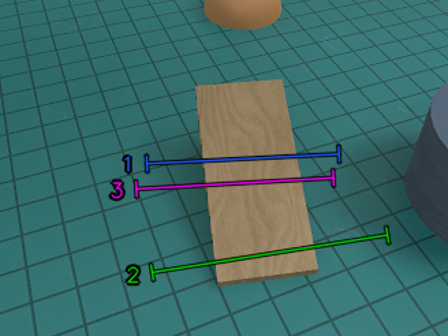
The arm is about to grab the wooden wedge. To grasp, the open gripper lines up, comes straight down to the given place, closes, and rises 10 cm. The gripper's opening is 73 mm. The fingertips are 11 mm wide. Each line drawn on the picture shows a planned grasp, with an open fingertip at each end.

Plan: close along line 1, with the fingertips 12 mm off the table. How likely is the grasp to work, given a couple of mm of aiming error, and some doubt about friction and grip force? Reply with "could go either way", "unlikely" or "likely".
likely
